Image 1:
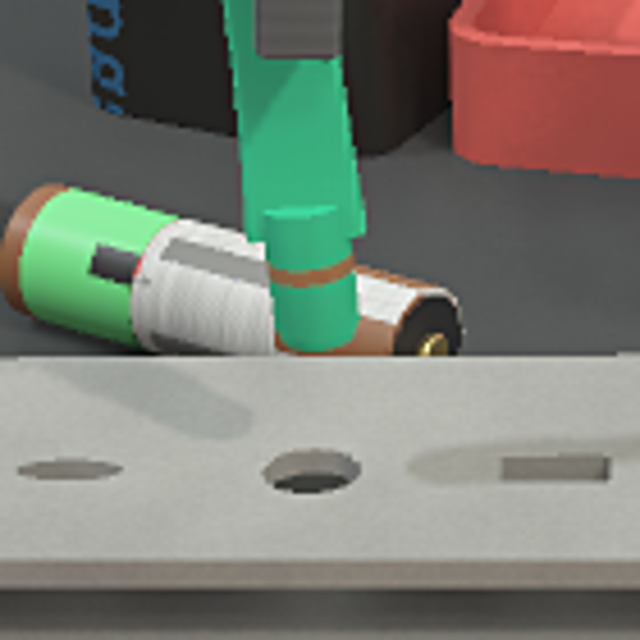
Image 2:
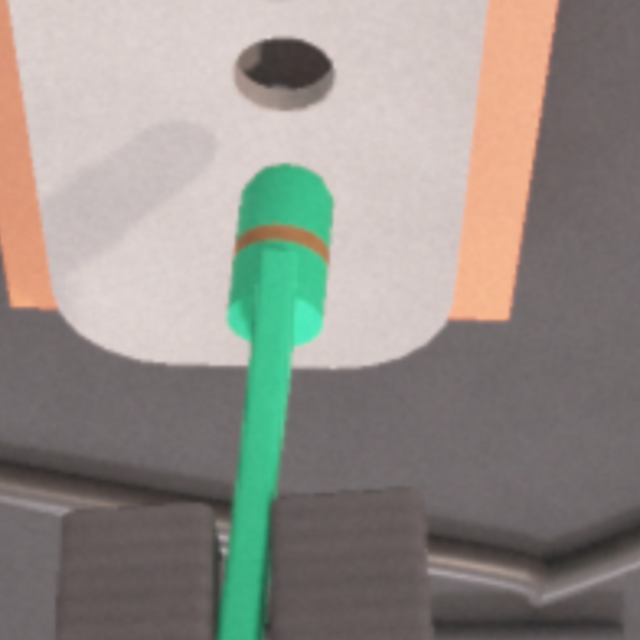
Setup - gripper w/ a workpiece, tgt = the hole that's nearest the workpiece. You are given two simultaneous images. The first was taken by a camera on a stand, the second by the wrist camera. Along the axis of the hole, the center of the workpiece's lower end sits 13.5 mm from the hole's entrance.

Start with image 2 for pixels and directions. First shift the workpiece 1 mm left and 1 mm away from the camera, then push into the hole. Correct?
Not yet. Tilt the workpiece's rear end 3° right and 4° towards the camera, pivoting on its leading end. Then make that move, and push it straight in.
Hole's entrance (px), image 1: (311, 469)
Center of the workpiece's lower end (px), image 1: (319, 337)
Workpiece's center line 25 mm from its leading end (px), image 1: (287, 70)
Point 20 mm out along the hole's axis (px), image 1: (302, 266)
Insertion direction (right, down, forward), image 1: [0.03, 0.92, 0.40]
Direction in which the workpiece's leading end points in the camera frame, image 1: [0.10, 0.93, 0.35]
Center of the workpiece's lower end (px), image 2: (288, 187)
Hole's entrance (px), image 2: (283, 76)
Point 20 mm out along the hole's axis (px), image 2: (274, 260)
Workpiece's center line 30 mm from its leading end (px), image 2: (254, 515)
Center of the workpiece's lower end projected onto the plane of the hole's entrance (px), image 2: (293, 65)
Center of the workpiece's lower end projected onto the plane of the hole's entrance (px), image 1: (325, 474)
